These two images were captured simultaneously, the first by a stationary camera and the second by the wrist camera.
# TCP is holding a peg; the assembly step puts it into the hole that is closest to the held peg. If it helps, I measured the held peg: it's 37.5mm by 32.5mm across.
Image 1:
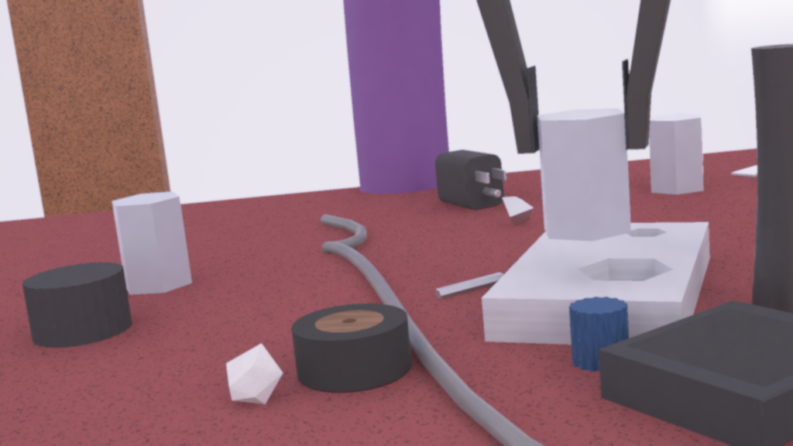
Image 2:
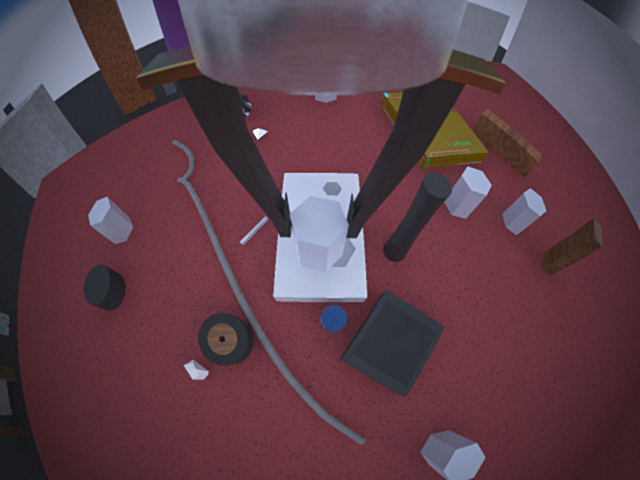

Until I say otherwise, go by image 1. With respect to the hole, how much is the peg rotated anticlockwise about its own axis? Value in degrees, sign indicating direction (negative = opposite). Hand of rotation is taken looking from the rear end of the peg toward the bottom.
-12

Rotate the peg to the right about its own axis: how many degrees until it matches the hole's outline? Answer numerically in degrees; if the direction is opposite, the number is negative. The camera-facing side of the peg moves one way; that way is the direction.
12

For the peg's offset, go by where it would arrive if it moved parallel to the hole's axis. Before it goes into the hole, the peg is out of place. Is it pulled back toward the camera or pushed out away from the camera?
Pulled back

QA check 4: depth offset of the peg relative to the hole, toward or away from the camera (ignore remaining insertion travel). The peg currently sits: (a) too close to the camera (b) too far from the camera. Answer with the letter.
a

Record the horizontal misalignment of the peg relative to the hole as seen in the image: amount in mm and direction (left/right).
14.4 mm left

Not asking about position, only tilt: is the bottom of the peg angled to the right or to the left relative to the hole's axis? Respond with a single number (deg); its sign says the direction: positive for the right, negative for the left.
0

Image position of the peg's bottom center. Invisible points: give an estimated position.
[586, 230]

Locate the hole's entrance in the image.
[624, 269]

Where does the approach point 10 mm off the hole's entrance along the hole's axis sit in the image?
[623, 245]

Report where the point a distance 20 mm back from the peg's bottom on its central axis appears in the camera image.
[583, 182]

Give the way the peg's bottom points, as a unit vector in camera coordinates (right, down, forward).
[0.10, 0.97, 0.21]

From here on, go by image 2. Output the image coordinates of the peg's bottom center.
[318, 250]

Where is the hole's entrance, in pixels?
[333, 248]

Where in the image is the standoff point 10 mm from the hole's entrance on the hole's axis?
[334, 243]

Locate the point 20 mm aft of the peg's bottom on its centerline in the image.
[318, 239]

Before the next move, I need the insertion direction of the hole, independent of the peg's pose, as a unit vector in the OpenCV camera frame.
[-0.02, 0.43, 0.90]

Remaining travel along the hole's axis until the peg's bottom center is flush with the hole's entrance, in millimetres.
18.9 mm

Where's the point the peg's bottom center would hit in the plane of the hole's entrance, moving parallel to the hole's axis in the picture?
[318, 259]

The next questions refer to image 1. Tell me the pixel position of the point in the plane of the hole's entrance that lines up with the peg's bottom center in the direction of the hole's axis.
[589, 275]
